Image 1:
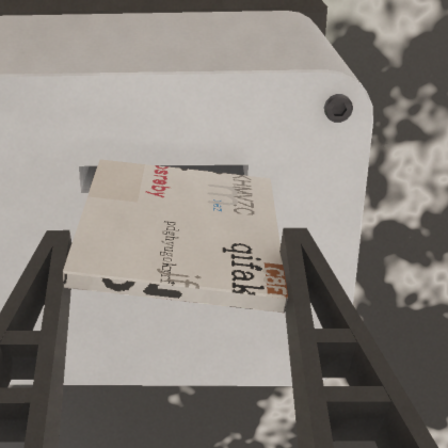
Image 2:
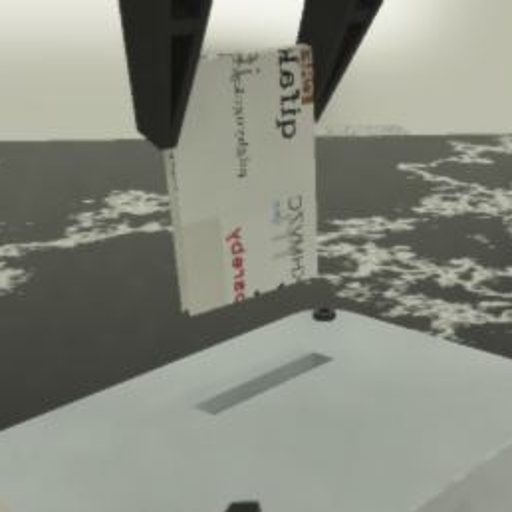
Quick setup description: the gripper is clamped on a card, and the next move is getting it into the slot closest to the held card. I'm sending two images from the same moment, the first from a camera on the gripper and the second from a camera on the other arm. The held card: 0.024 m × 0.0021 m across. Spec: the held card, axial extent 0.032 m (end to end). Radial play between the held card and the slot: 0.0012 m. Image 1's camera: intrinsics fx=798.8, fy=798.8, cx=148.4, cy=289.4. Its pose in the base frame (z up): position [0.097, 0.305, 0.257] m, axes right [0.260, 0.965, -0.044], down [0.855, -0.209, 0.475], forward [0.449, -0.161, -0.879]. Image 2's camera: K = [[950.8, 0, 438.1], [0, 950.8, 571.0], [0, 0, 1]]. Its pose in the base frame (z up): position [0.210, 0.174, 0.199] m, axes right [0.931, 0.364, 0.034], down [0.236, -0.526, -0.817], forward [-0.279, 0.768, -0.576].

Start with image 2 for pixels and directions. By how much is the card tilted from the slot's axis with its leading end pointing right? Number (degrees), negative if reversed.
-0.7
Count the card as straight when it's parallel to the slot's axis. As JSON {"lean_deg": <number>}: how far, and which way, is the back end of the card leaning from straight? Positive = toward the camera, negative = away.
{"lean_deg": 3.0}
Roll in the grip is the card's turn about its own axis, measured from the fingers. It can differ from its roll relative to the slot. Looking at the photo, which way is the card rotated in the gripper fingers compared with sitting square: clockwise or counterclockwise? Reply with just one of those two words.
clockwise
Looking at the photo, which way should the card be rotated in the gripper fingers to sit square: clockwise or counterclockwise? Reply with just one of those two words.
counterclockwise
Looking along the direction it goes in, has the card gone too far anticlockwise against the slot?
No
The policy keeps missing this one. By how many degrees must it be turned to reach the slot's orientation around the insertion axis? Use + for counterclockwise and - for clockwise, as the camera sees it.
6.7°
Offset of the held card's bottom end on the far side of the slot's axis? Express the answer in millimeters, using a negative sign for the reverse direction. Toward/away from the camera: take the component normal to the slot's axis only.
6
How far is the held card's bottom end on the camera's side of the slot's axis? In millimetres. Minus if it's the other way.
-6
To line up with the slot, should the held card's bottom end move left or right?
right
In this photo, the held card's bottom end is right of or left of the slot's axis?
left
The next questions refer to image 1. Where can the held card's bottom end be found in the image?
[184, 175]
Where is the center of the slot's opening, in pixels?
[163, 179]
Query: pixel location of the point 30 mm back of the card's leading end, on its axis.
[175, 283]
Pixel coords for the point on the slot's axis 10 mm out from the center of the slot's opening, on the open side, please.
[161, 203]
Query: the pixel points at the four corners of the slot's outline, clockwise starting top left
[78, 166], [248, 164], [247, 191], [80, 192]
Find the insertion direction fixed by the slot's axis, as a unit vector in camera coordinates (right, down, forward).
[0.04, -0.47, 0.88]
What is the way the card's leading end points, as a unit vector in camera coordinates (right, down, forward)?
[0.07, -0.51, 0.85]
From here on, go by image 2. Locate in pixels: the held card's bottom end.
[253, 293]
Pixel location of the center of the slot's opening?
[267, 381]
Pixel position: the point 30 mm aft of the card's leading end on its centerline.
[238, 70]
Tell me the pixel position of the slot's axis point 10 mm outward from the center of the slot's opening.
[262, 317]
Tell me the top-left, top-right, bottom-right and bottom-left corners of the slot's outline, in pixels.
[191, 406], [313, 351], [334, 358], [213, 415]
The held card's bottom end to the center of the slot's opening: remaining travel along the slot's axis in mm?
12 mm
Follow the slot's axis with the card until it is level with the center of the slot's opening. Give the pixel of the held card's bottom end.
[259, 366]
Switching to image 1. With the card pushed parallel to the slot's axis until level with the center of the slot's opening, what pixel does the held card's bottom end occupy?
[184, 148]
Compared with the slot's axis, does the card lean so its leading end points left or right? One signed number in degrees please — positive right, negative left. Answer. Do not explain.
1.5
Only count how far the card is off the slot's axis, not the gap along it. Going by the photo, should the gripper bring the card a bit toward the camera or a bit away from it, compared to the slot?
A bit away from the camera, 5 mm.
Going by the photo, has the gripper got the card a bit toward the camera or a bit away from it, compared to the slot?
A bit toward the camera, 5 mm.
